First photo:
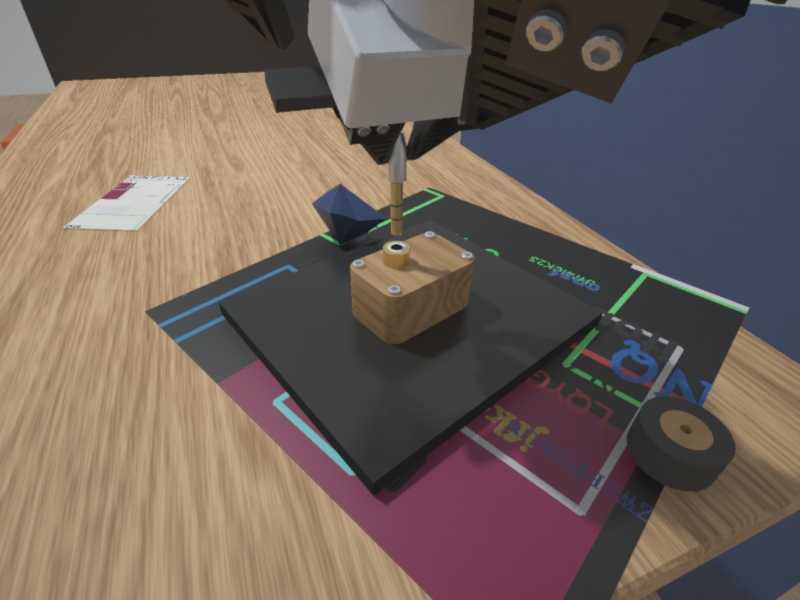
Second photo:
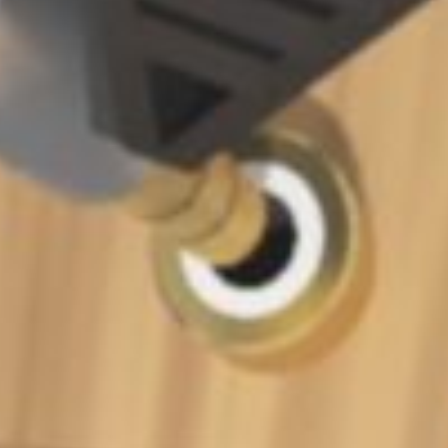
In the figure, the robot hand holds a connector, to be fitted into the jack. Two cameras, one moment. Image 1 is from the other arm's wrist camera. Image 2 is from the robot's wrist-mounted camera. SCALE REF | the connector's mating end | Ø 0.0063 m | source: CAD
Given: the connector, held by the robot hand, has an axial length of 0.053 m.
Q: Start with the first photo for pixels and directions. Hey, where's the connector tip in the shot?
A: [396, 233]
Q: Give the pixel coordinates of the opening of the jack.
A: [396, 247]
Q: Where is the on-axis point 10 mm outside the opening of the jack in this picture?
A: [397, 231]
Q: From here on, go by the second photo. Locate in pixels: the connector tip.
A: [222, 218]
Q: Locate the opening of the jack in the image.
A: [251, 240]
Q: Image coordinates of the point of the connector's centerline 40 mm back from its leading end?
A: [27, 60]
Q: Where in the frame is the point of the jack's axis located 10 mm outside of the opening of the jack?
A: [218, 205]
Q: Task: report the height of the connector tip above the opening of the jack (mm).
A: 8.1 mm
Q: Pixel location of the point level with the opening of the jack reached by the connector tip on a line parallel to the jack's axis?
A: [248, 245]
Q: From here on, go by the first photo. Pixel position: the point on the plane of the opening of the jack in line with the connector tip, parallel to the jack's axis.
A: [396, 246]
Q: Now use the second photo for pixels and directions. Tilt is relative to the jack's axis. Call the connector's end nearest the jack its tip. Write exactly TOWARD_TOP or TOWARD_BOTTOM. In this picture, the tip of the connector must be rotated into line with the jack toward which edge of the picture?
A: TOWARD_BOTTOM
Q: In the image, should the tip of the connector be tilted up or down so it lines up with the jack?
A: down
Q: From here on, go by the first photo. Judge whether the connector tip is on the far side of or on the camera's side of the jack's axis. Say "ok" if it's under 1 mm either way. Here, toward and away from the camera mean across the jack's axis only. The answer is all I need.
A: ok
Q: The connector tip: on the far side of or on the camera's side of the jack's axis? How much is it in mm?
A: Far side, 0.4 mm
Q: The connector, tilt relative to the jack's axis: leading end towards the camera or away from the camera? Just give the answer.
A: Towards
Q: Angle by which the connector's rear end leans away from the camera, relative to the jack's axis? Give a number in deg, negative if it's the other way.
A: +2.3
